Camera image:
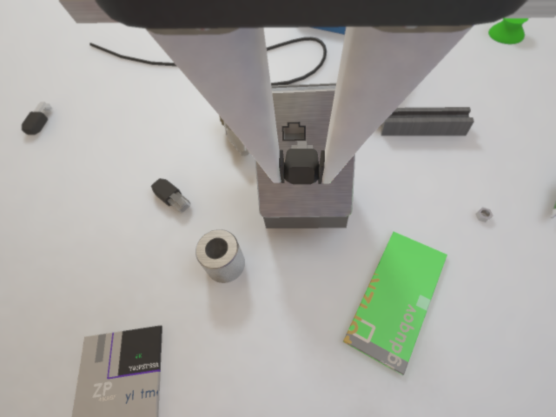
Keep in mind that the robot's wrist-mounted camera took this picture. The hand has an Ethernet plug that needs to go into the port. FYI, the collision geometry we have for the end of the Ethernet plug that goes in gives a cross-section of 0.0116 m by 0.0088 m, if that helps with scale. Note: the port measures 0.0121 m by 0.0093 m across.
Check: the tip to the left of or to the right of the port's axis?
Right
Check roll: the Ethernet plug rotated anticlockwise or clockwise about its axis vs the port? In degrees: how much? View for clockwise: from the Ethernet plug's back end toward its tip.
2° clockwise
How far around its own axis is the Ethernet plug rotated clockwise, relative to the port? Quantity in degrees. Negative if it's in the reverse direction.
+2
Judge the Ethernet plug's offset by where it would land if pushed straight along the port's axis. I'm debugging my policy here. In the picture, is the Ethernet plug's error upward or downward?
Downward
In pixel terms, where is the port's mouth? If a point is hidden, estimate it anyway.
(293, 133)
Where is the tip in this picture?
(301, 150)
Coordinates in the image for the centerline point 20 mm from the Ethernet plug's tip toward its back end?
(301, 162)
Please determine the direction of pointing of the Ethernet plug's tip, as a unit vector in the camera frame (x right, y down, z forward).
[0.07, -0.44, 0.89]
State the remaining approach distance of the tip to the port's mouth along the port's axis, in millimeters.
Can't tell exactly when looking along the axis: roughly 16 to 38 mm. A side view would help.
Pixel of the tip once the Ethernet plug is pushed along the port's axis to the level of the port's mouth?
(302, 139)
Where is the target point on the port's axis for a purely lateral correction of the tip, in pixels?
(292, 143)
